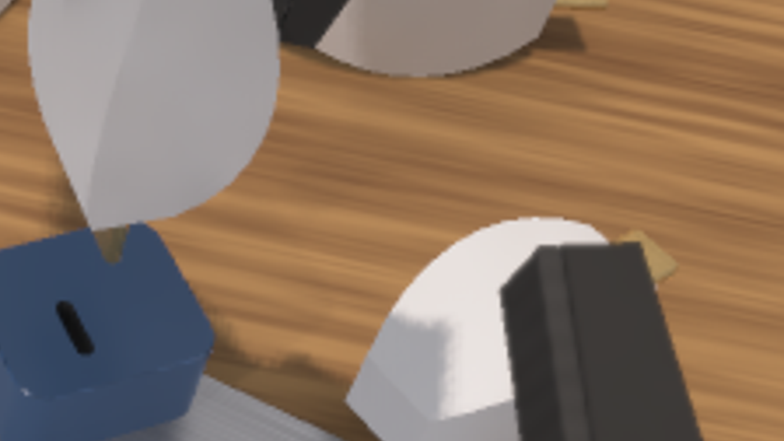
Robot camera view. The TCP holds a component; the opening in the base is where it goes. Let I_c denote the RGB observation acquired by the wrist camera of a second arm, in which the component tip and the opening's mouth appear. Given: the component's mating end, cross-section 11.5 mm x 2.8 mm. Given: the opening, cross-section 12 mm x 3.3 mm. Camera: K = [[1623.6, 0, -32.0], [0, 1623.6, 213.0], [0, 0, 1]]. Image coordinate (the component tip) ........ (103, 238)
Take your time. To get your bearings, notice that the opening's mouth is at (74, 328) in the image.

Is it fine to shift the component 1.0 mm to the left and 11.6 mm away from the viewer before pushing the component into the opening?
Not yet. That move goes the wrong way. Turn the component 5° anticlockwise, as seen from its top. Shift the component 1.0 mm to the left and 11.6 mm toward the viewer. Then guide it straight in.
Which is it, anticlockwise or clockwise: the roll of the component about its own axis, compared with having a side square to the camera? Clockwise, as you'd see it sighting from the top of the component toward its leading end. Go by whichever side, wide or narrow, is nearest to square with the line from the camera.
Anticlockwise
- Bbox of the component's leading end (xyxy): [85, 213, 121, 264]
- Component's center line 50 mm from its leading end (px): (156, 25)
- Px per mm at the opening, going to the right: 5.9
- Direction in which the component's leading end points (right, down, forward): [-0.09, 0.64, 0.76]
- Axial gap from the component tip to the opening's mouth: 11.0 mm
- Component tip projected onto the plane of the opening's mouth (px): (93, 277)
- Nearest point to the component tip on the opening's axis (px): (84, 289)
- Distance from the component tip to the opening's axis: 11.7 mm
